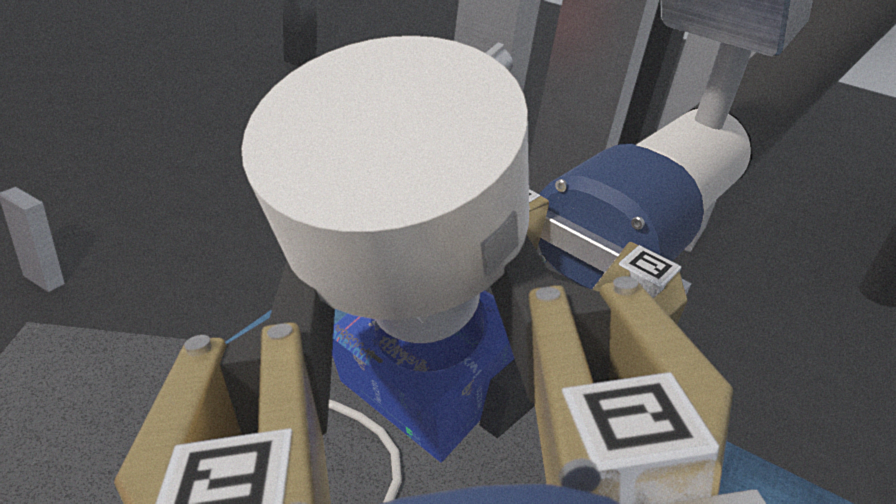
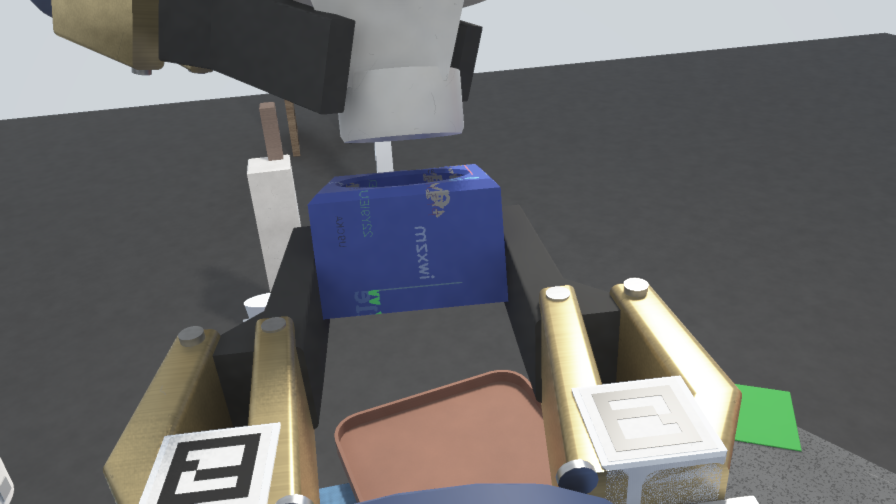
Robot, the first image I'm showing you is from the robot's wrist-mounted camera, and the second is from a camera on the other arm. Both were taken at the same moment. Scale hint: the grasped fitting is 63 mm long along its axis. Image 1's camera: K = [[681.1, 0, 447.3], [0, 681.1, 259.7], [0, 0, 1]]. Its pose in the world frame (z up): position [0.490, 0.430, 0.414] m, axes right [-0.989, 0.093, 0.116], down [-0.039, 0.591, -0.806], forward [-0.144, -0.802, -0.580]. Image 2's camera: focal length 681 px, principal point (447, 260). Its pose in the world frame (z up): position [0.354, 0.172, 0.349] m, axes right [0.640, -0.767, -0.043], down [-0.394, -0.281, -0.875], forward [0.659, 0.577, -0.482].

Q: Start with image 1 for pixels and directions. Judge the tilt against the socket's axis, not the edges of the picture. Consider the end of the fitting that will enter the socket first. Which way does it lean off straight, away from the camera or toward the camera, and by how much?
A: Away from the camera, 3°
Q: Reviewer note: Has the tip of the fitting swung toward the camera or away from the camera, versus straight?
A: The tip has swung 3° away from the camera.
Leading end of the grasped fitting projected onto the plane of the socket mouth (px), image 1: (427, 319)
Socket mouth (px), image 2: (403, 177)
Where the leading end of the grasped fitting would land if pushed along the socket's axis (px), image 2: (407, 177)
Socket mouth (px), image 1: (428, 322)
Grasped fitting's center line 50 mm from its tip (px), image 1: (394, 168)
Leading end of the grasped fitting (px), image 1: (425, 298)
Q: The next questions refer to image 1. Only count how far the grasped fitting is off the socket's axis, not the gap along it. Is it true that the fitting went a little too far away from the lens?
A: Yes
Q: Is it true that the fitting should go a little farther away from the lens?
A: No
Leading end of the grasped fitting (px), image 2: (403, 137)
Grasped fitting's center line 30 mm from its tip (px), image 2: (391, 10)
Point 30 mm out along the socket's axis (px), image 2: (390, 52)
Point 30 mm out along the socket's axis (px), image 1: (420, 251)
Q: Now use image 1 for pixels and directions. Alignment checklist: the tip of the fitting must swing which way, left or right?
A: left
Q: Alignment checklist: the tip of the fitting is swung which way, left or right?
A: right
